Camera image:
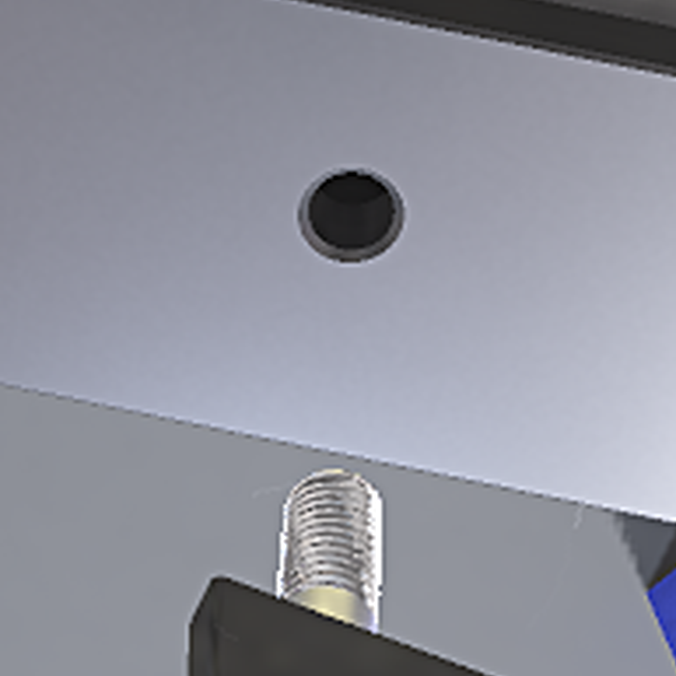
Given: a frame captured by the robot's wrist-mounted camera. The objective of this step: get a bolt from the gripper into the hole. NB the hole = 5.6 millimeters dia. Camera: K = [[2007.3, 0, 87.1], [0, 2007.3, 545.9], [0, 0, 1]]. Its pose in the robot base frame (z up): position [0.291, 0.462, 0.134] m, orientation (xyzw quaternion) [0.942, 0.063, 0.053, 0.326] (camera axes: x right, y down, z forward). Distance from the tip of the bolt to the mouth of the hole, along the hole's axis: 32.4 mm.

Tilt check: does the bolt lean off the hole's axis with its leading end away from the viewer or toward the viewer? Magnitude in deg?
0°

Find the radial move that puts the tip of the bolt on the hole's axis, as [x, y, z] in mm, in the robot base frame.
[0.0, 0.0, 0.0]

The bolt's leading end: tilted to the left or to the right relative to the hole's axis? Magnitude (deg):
0°

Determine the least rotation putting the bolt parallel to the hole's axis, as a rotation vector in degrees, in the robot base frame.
[0, 0, 0]

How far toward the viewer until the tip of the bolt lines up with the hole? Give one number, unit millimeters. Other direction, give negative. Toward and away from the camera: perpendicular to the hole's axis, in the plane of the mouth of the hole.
0.0
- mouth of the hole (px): [350, 215]
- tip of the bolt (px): [334, 506]
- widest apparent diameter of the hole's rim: 87 px
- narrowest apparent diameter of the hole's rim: 78 px
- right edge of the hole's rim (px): [394, 217]
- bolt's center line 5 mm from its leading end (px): [330, 564]
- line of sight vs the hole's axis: 27°
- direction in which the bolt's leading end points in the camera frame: [0.14, -0.59, 0.79]
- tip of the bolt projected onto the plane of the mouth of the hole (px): [351, 216]
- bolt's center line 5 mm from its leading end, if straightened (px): [330, 564]
